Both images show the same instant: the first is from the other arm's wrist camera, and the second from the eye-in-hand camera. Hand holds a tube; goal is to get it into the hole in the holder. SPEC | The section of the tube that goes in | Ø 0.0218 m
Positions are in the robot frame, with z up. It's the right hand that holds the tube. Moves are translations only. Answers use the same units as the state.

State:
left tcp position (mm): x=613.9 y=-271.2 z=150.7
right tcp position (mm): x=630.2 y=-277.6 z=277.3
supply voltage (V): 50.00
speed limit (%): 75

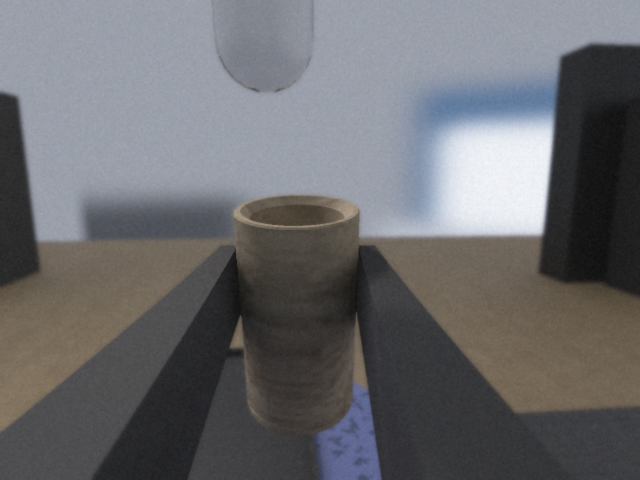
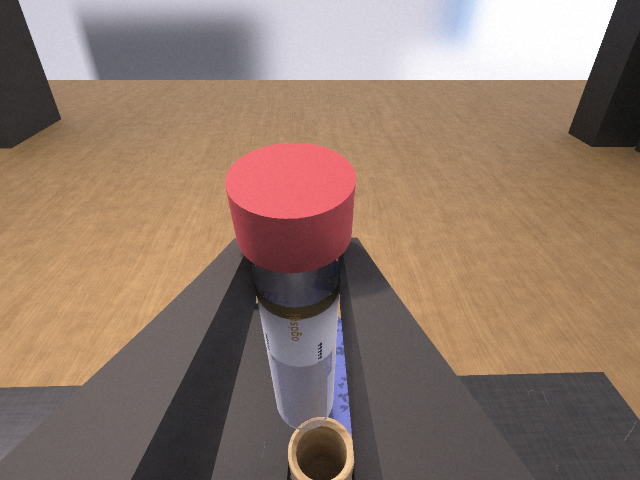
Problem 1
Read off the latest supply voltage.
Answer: 50.00 V
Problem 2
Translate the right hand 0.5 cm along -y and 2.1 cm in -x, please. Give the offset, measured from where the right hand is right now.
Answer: x=-21.0 y=-5.0 z=0.0
